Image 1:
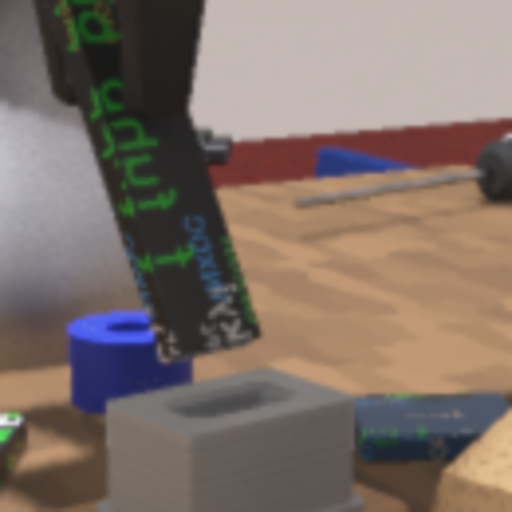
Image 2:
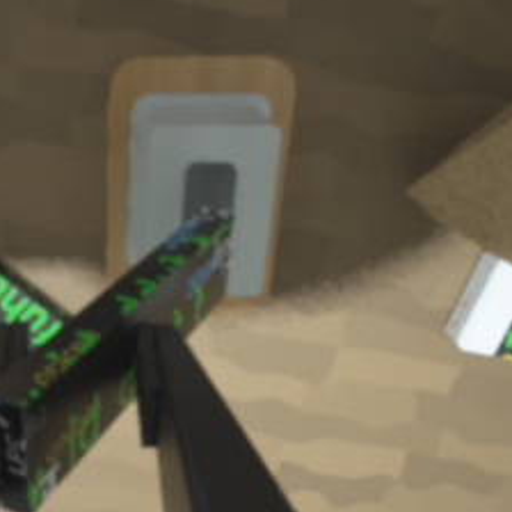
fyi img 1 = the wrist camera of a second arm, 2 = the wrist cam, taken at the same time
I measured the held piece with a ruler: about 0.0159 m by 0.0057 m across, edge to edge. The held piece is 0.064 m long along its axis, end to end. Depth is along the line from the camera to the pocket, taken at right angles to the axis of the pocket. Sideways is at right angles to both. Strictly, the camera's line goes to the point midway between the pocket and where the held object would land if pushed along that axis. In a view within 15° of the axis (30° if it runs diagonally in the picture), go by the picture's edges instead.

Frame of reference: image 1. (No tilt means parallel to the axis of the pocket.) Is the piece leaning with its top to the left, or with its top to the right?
Top to the left
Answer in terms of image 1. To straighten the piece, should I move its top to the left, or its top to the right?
Top to the right
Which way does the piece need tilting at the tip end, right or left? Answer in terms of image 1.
Left
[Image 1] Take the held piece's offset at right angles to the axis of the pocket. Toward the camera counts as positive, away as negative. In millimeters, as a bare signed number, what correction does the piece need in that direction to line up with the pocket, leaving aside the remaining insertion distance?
-2
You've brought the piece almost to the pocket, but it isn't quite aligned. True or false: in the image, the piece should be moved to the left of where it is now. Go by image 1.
False
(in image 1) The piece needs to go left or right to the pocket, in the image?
Right
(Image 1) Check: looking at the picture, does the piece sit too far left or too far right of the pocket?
Too far left
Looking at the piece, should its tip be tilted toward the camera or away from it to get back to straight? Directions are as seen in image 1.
away
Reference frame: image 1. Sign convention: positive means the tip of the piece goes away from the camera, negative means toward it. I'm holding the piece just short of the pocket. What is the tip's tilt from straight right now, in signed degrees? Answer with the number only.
-24.2
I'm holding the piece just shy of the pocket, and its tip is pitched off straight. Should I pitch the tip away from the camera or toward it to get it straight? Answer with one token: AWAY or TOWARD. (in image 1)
AWAY
